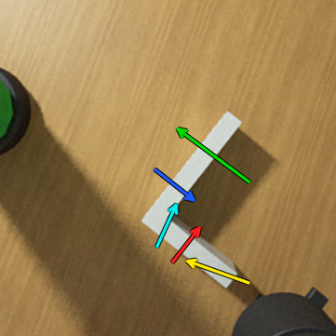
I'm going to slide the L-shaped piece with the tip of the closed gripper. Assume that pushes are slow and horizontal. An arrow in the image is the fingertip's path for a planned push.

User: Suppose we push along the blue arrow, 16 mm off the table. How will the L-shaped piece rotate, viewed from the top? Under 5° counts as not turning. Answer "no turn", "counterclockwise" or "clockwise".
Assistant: no turn
